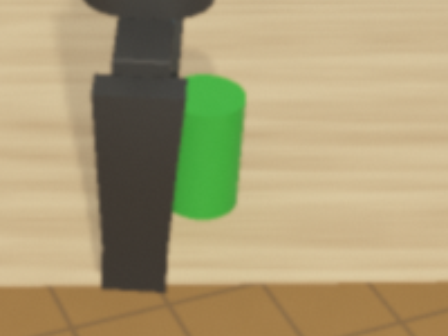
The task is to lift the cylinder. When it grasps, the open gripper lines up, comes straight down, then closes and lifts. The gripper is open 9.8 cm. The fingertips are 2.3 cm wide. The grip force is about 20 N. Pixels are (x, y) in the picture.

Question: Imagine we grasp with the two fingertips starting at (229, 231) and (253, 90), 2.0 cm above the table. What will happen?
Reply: It's held firmly, and lifts cleanly.
